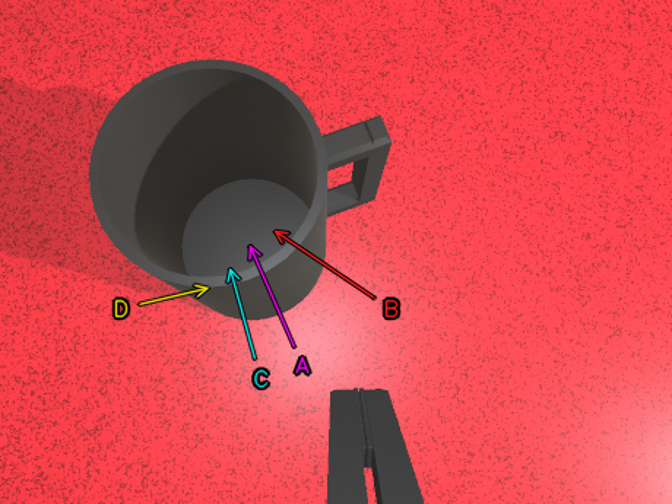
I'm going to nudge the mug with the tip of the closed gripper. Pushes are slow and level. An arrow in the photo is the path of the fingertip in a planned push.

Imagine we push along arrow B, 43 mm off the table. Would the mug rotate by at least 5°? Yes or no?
No
